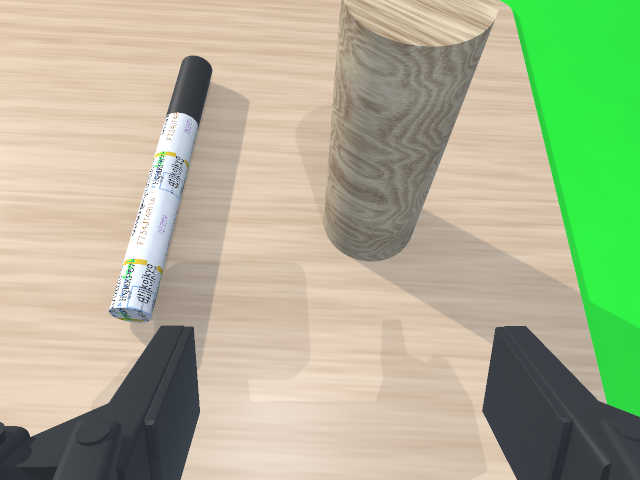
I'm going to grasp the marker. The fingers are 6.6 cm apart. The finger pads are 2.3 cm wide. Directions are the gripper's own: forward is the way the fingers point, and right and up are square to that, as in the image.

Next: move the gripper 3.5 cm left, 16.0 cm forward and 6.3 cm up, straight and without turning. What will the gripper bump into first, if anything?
The cylinder
